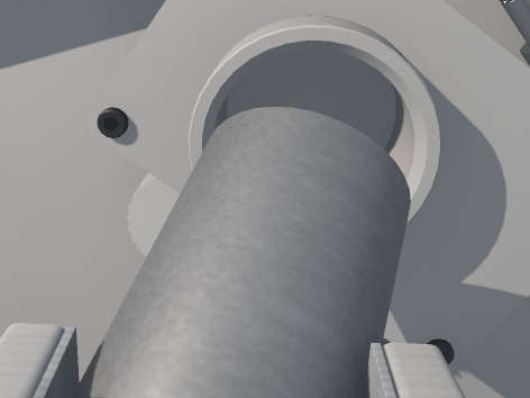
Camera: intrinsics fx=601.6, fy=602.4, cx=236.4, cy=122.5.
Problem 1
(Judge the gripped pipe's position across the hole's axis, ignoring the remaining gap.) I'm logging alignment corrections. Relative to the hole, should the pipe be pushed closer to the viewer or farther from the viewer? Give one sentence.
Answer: It should be pushed farther from the viewer.
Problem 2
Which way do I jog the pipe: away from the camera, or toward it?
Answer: away
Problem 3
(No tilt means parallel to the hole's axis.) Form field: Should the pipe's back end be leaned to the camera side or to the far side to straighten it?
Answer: The back end should be leaned 27° to the camera side.
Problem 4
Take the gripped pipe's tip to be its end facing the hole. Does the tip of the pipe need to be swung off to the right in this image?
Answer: No.
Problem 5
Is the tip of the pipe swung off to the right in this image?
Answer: Yes.
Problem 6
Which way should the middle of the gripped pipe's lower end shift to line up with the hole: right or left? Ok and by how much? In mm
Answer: 2 mm right
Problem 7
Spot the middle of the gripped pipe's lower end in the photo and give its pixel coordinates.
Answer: (303, 184)
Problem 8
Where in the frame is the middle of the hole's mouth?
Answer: (312, 151)
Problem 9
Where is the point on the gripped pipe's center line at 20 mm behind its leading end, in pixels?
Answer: (266, 286)
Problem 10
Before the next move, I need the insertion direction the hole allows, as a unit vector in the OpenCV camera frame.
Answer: [0.10, -0.30, 0.95]
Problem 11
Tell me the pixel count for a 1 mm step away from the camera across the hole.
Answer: 4.7
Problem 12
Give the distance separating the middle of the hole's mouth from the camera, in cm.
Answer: 12.1 cm
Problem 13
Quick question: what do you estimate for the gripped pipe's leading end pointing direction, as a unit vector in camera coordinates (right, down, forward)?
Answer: [0.34, -0.68, 0.64]
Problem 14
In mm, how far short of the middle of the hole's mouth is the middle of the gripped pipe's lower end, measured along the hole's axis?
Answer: 20 mm
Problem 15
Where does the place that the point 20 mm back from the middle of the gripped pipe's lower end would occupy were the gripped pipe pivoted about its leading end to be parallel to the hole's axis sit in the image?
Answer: (304, 243)
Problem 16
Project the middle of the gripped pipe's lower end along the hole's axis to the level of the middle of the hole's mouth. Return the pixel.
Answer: (303, 144)
